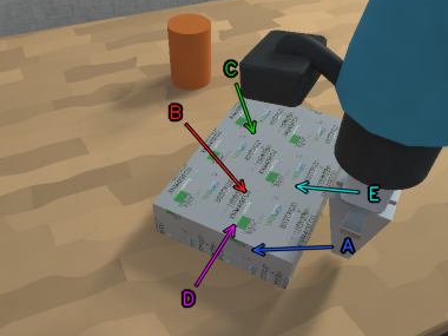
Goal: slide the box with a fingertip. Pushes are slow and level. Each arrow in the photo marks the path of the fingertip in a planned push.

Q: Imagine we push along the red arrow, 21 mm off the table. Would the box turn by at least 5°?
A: Yes
